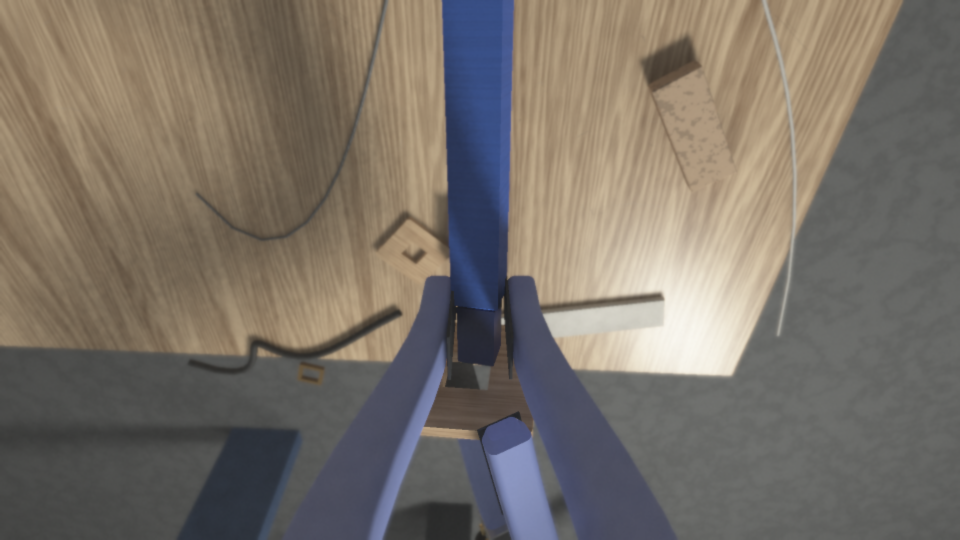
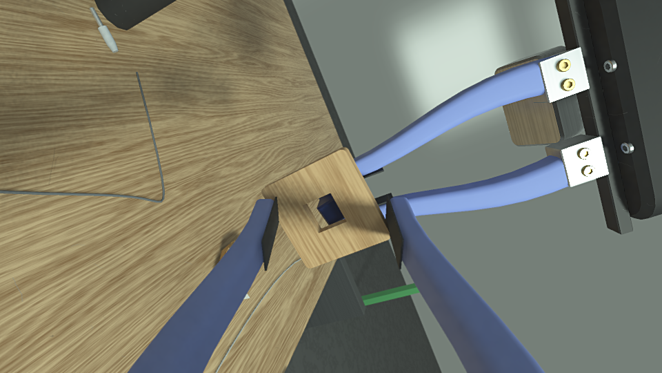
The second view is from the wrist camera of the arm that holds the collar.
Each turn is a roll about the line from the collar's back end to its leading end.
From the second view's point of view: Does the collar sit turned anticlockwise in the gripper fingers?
Yes

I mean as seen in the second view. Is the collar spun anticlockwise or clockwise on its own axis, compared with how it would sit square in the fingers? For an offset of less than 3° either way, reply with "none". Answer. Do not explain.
Anticlockwise

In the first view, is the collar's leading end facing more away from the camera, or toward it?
Toward
